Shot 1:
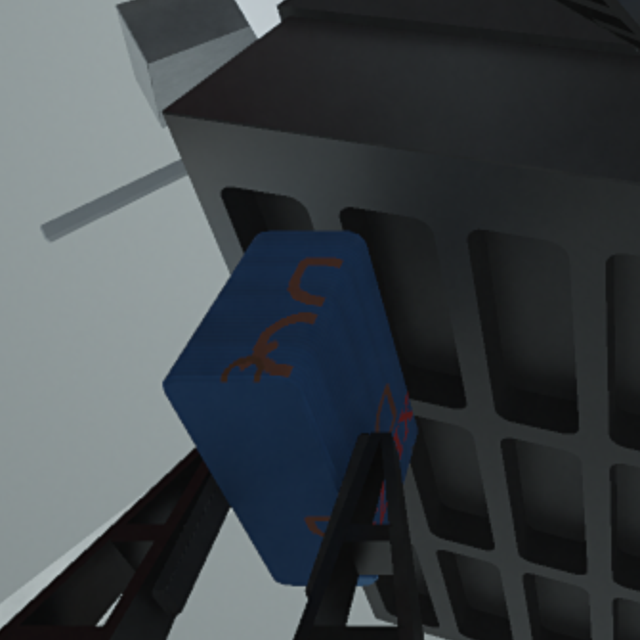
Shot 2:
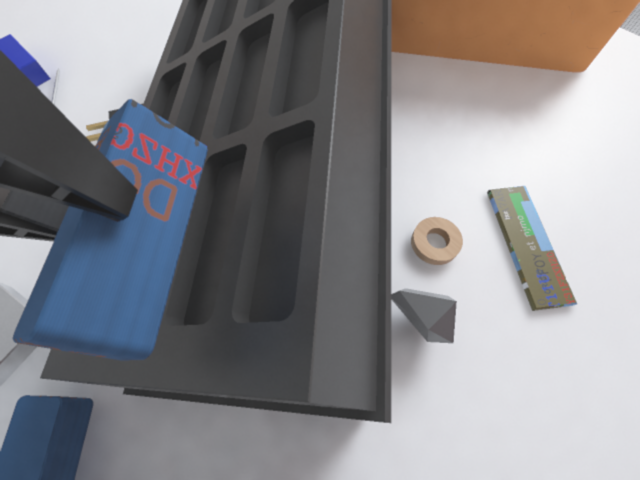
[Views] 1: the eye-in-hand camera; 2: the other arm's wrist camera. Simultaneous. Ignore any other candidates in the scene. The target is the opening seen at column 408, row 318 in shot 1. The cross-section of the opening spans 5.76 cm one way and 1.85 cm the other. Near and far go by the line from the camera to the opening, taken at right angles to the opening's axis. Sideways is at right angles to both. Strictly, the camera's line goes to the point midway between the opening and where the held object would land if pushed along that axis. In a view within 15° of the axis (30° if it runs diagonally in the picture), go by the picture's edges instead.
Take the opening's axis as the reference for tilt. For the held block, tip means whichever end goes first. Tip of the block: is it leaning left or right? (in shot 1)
Left.
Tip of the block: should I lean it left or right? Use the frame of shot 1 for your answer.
Right.
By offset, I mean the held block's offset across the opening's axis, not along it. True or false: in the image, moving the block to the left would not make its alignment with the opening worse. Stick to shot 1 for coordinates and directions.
False
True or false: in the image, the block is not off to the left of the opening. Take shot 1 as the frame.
False
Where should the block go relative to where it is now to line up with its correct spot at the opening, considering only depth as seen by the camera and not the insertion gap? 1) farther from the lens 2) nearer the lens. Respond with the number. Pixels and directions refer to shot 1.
1
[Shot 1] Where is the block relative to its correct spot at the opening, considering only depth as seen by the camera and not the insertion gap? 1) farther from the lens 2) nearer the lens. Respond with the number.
2
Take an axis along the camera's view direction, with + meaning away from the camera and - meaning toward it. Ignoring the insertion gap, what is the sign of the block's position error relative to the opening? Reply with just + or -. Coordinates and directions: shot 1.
-
